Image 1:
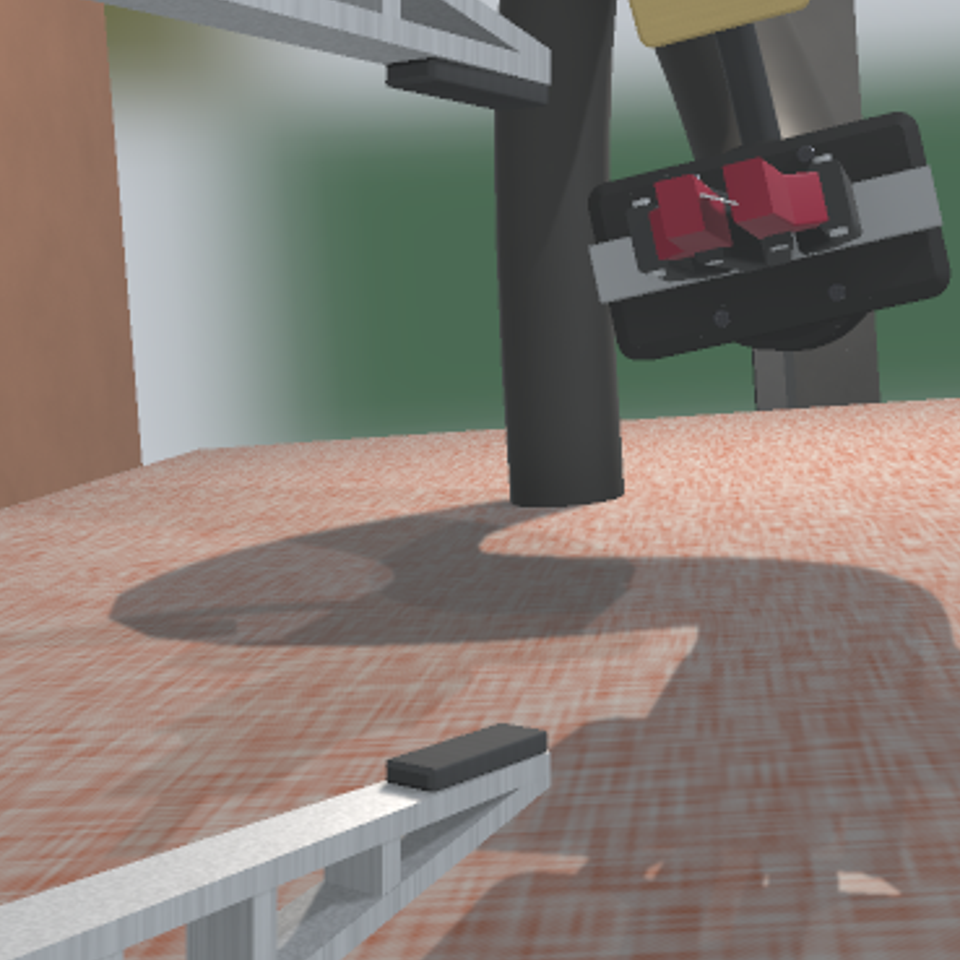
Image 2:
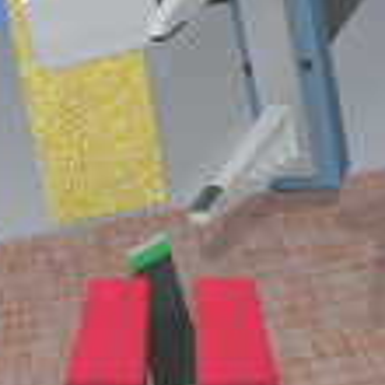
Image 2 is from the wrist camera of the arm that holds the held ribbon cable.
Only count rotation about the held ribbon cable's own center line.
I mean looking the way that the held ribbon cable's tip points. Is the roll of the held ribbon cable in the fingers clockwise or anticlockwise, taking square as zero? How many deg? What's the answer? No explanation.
anticlockwise, 27.7 degrees
